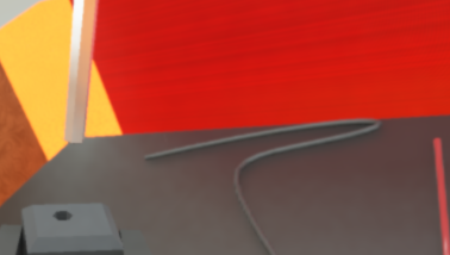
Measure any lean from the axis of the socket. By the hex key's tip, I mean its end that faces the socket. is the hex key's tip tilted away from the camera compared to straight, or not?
no
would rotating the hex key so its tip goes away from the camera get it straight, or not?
yes
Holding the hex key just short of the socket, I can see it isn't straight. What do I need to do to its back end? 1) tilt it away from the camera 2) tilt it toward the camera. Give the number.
2
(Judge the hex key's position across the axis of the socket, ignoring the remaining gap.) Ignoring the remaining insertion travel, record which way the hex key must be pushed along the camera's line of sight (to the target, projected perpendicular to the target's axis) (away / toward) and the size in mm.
Away, 3.2 mm
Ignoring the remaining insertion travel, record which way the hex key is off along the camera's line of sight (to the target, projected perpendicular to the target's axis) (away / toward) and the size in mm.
Toward, 3.2 mm
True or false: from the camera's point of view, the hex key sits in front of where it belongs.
True
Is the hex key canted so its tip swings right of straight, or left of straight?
Left
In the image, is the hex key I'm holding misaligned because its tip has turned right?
No
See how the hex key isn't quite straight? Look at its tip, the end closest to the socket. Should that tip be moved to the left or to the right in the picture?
Right
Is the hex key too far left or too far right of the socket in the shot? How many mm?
Right, 1.8 mm
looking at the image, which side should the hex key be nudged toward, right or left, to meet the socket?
left
